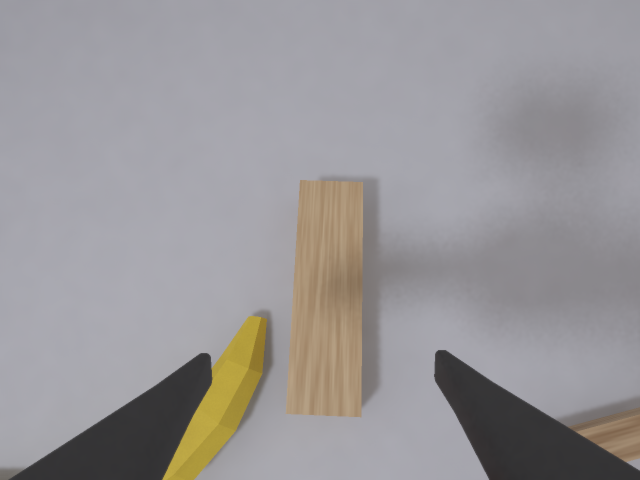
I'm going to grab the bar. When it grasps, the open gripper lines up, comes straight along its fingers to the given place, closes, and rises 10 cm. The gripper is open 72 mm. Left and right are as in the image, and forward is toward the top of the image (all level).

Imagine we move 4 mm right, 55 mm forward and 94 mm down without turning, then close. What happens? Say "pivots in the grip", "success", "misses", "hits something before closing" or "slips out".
success
